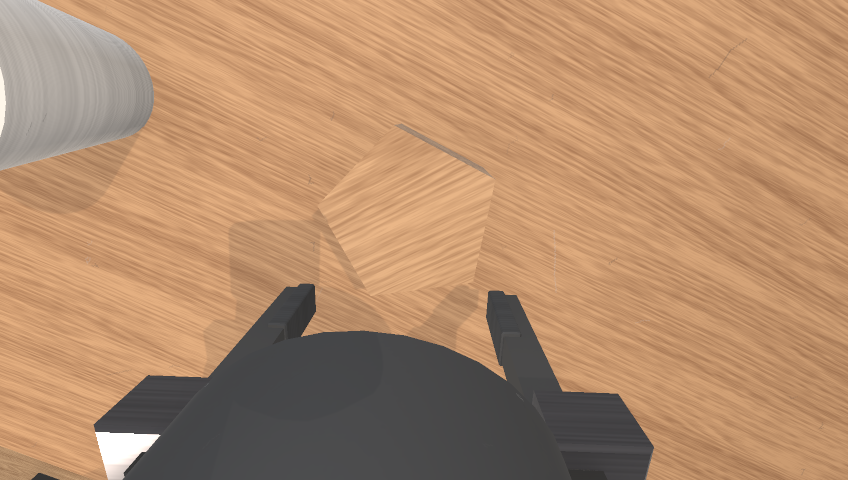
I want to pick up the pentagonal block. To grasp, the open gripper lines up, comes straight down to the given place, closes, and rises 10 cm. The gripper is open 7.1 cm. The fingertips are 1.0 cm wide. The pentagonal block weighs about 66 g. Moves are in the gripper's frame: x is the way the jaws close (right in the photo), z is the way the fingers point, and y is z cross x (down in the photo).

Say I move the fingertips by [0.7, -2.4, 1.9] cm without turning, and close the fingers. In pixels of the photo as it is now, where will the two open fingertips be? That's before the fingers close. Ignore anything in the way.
[340, 230] and [501, 236]

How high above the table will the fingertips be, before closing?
1.4 cm

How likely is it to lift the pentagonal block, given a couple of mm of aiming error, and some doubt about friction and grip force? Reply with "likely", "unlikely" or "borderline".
likely
